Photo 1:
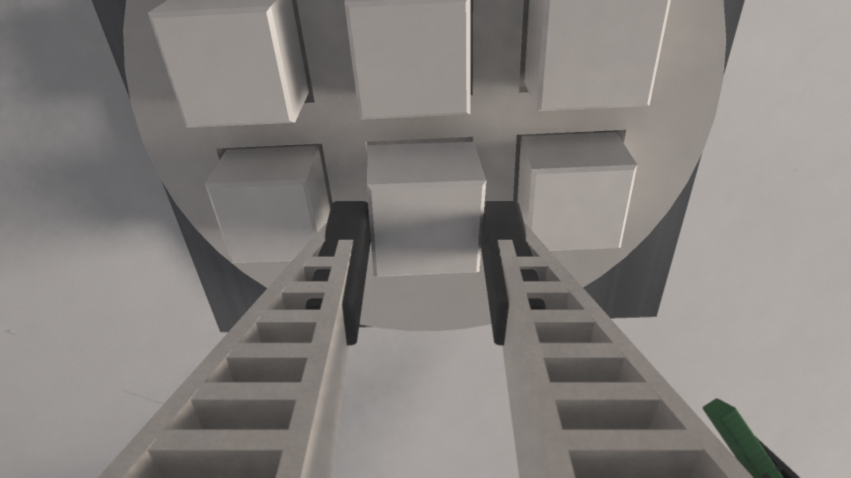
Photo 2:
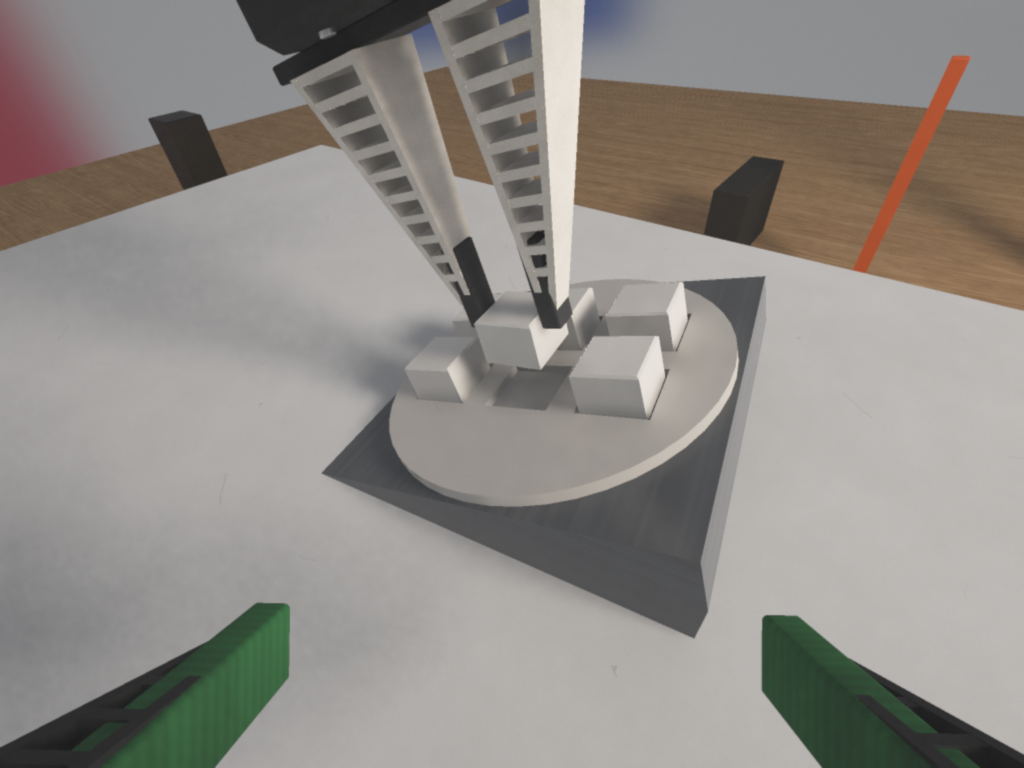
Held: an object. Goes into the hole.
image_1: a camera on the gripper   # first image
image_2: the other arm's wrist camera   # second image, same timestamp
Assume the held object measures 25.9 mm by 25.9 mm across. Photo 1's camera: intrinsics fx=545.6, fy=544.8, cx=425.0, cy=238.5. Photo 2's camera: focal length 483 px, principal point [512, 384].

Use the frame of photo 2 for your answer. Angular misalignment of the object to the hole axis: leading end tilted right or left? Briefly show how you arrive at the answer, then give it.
Leading end at [528, 349]
20 mm back along its center line: [517, 308]
If it were straight, that would be at [514, 308]
The difference has a component of 2.9 px right
At about 2.5 px/mm, that's 2.9 / 2.5 = 1.2 mm
Its rear end leans asin(1.2 / 20) = 3° that way, so its leading end points left
So: Left
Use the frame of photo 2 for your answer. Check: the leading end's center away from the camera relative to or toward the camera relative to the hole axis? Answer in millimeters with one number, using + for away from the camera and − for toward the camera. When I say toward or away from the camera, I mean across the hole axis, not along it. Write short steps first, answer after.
Photo 2: leading end at [528, 349], hole at [529, 385]
Photo 1: leading end at [421, 187], hole at [421, 185]
Let g be the gap along the axis, d the offset away from photo 2's camera, and s the offset to the right in photo 2
s ≈ 4.8 mm
In photo 2 it looks 14.5 mm out along the axis: 0.83 g + 0.56 d - 0.01 s = 14.5
In photo 1 it looks 0.4 mm out along the axis: 0.51 g - 0.66 d - 0.56 s = 0.4
Solving: g = 13.6 mm, d = 5.8 mm
So: 5.8
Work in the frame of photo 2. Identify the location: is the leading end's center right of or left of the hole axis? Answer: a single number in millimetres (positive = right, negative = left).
4.8
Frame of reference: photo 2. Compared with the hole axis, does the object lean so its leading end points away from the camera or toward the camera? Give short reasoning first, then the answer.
Leading end at [528, 349]
20 mm back along its center line: [517, 308]
If it were straight, that would be at [514, 308]
The difference has a component of 0.9 px toward the camera
At about 1.06 px/mm, that's 0.9 / 1.06 = 0.8 mm
Its rear end leans asin(0.8 / 20) = 2° that way, so its leading end points away from the camera
So: Away
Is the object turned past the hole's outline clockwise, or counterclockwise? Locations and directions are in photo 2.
clockwise
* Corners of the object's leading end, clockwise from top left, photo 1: [371, 146], [469, 143], [465, 223], [377, 227]
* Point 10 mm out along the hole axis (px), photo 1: [421, 204]
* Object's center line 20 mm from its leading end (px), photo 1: [426, 231]
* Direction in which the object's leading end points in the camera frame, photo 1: [-0.07, -0.59, 0.81]
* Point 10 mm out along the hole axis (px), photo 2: [522, 366]
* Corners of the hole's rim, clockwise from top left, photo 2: [515, 364], [572, 366], [545, 410], [484, 405]
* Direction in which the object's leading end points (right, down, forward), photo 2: [0.24, 0.78, 0.58]
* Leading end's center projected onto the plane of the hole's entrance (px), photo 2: [537, 374]
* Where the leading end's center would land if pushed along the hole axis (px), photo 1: [421, 162]
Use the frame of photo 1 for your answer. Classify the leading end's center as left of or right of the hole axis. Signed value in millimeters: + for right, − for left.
-0.2
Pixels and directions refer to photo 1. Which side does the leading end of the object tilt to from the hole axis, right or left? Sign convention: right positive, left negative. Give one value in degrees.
-4
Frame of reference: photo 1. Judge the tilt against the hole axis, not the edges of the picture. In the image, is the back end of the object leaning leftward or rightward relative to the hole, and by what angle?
Rightward, 4°
